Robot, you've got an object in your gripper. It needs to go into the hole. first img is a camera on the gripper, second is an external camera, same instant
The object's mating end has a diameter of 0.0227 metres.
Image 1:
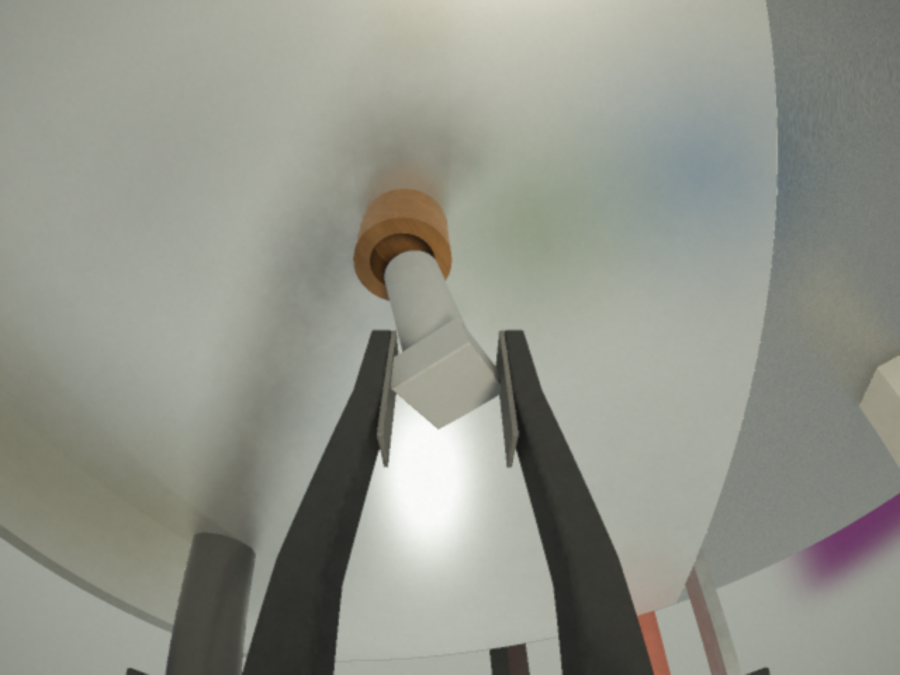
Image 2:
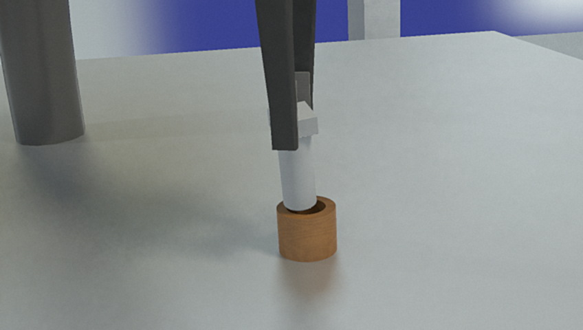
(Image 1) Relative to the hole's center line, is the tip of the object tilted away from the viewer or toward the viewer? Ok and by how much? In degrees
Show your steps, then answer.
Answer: Tip at [411, 273]
50 mm back along its center line: [438, 351]
If it were straight, that would be at [410, 355]
The difference has a component of 3.1 px toward the viewer
At about 2.32 px/mm, that's 3.1 / 2.32 = 1.3 mm
Its tail end leans asin(1.3 / 50) = 1° that way, so its tip points away from the viewer
Answer: 1 deg away

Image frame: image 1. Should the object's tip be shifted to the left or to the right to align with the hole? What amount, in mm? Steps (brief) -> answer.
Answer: Tip at [411, 273], hole at [402, 262]
Gap along the axis ≈ 4.2 mm
Pushed straight in, it lands at [411, 268]
Its miss has a component of 9.3 px to the right
Scale that way ≈ 2.41 px/mm
Offset = 9.3 / 2.41 = 3.9 mm
Answer: 3.9 mm left

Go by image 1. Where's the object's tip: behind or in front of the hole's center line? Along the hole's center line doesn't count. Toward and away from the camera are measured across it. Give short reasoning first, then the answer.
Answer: Image 1: tip at [411, 273], hole at [402, 262]
Image 2: tip at [300, 202], hole at [306, 206]
Let g be the gap along the axis, d the offset away from image 1's camera, and s the offset to the right in image 1
s ≈ 3.9 mm
In image 1 it looks 4.4 mm out along the axis: 0.5 g + 0.86 d - 0.02 s = 4.4
In image 2 it looks 2.7 mm out along the axis: 0.92 g + 0.13 d - 0.37 s = 2.7
Solving: g = 4.1 mm, d = 2.8 mm
Answer: Behind

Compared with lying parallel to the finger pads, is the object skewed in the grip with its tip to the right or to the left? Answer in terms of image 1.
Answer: Left

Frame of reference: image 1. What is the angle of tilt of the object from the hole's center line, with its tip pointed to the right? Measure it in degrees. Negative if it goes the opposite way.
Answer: -10

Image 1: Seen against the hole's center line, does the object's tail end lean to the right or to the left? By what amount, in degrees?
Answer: 10 deg right

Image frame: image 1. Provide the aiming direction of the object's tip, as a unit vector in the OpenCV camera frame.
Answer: [-0.24, -0.61, 0.75]

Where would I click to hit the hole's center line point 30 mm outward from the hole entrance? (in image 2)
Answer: [303, 165]

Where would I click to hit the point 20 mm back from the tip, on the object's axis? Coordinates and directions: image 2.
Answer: [297, 177]

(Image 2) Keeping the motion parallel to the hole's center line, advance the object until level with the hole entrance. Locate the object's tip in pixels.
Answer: [300, 208]

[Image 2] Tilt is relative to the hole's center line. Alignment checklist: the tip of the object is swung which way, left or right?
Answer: right

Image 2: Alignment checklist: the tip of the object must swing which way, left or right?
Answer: left
